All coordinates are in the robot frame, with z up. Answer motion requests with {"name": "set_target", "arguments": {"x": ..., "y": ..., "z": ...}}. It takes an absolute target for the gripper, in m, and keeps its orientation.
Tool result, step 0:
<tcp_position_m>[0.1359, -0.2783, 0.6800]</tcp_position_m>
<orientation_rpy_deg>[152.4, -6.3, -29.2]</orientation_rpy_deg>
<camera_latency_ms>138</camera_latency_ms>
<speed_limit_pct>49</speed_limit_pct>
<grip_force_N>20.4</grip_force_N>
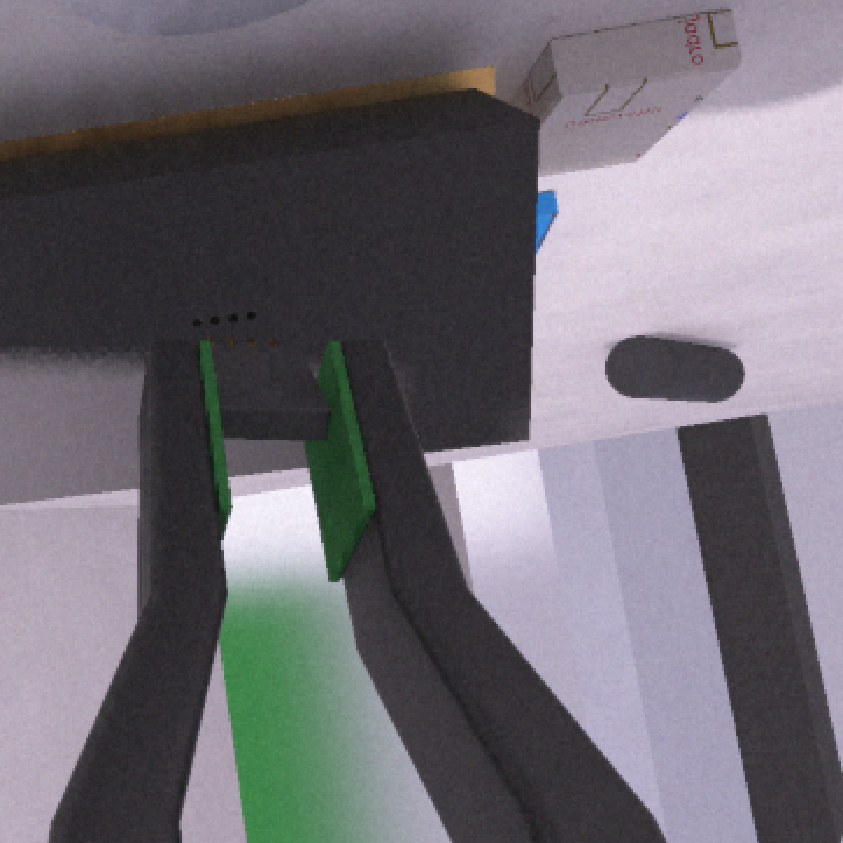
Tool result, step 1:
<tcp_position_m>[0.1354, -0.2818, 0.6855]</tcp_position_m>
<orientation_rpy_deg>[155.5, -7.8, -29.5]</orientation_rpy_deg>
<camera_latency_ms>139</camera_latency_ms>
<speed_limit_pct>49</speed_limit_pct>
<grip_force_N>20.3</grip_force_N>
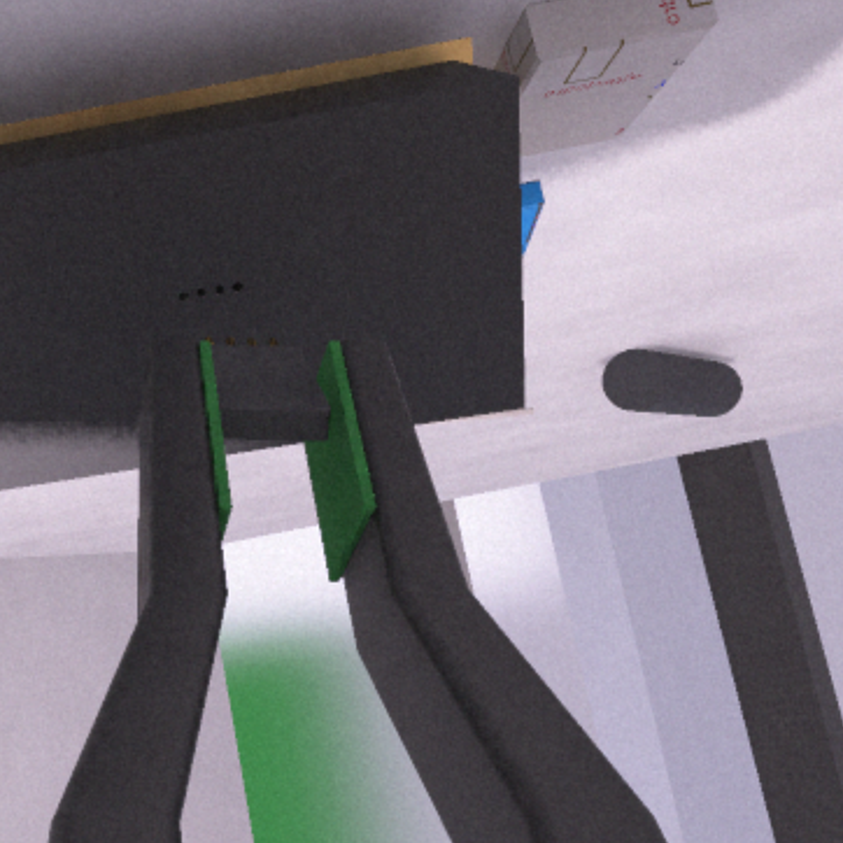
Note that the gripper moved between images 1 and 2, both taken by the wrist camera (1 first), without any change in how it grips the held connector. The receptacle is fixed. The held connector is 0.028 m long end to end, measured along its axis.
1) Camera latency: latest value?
139 ms

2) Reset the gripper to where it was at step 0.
{"name": "set_target", "arguments": {"x": 0.1359, "y": -0.2783, "z": 0.6800}}
